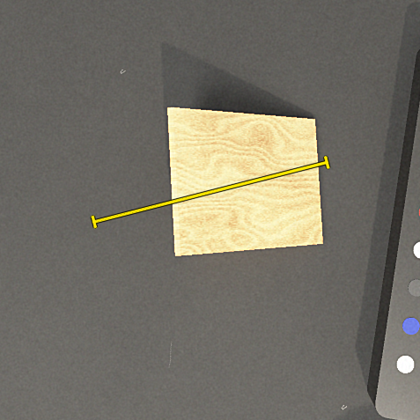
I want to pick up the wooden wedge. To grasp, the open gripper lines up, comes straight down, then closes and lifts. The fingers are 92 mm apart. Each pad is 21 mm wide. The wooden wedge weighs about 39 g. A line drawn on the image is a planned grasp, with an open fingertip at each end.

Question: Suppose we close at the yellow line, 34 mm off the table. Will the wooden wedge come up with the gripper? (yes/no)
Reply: no
